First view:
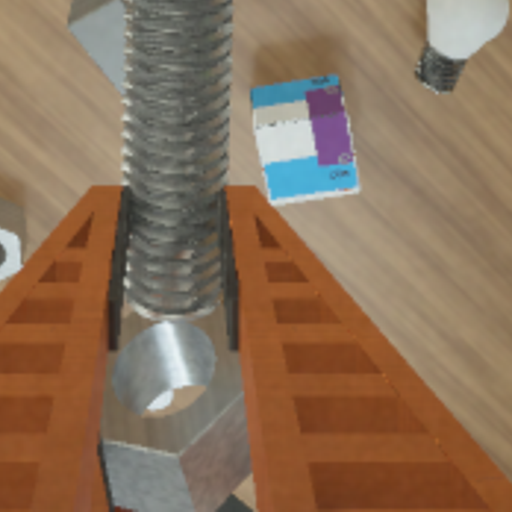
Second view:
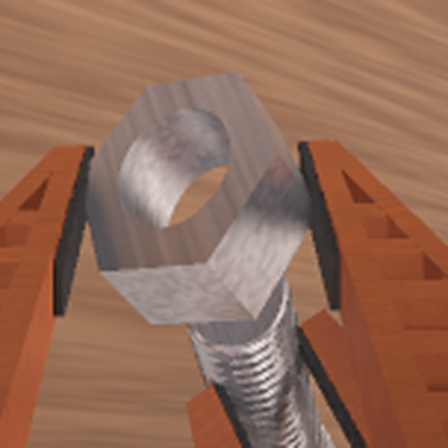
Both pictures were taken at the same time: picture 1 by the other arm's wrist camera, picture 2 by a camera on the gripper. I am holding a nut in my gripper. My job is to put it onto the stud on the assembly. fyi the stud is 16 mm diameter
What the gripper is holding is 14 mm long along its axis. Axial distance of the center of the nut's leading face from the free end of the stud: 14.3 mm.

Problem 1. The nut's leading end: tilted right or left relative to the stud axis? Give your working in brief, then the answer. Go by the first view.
Leading end at [163, 366]
10 mm back along its center line: [178, 415]
If it were straight, that would be at [162, 424]
The difference has a component of 16.2 px right
At about 6.41 px/mm, that's 16.2 / 6.41 = 2.5 mm
Its back end leans asin(2.5 / 10) = 14° that way, so its leading end points left
Answer: left
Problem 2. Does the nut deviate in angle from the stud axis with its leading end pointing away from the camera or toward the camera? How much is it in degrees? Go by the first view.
toward, 8°
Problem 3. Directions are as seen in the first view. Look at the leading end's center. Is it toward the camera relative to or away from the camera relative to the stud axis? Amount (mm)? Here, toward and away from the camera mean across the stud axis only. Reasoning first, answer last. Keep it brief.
The first view: leading end at [163, 366], stud at [172, 288]
The second view: leading end at [219, 221], stud at [233, 291]
Let g be the gap along the axis, d the offset away from the first view's camera, and s the offset to the right in the first view
s ≈ -1.1 mm
In the first view it looks 10.7 mm out along the axis: 0.8 g - 0.6 d = 10.7
In the second view it looks 8.3 mm out along the axis: 0.49 g + 0.85 d - 0.19 s = 8.3
Solving: g = 14.3 mm, d = 1.3 mm
Answer: away, 1.3 mm
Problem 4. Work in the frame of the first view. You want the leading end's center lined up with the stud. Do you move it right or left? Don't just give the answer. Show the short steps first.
Leading end at [163, 366], stud at [172, 288]
Gap along the axis ≈ 14.3 mm
Pushed straight on, it lands at [165, 282]
Its miss has a component of 7.2 px left
Scale that way ≈ 6.65 px/mm
Offset = 7.2 / 6.65 = 1.1 mm
Answer: right
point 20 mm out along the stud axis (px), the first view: [170, 406]
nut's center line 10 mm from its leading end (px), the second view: [185, 180]
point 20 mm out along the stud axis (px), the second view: [209, 208]
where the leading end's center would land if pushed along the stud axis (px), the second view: [235, 279]
